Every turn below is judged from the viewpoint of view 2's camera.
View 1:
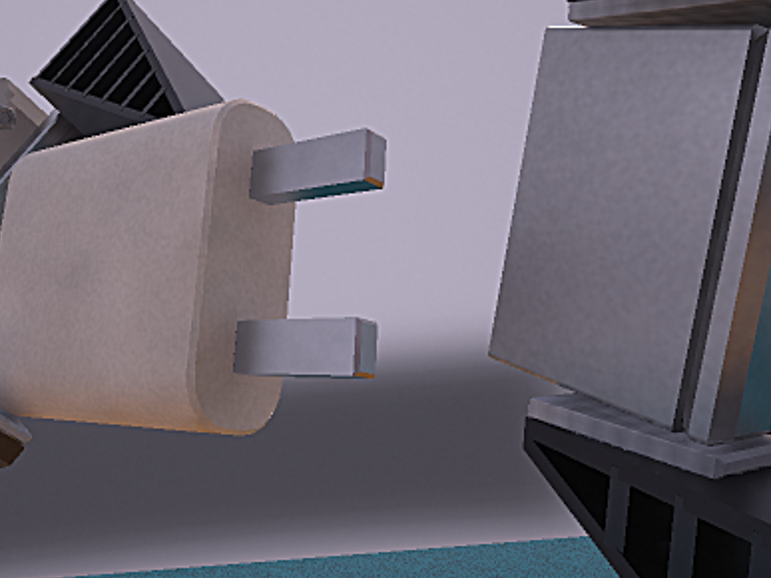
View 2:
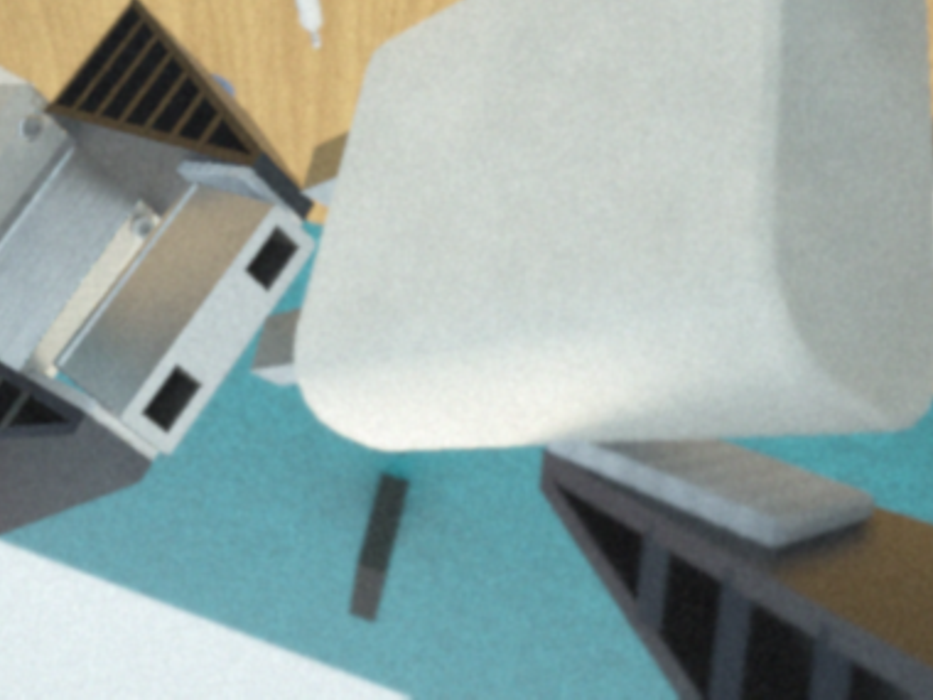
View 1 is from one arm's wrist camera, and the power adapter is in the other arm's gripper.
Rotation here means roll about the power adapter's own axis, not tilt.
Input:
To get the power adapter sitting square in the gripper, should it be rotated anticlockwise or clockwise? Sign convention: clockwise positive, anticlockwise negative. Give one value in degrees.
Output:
-23.8
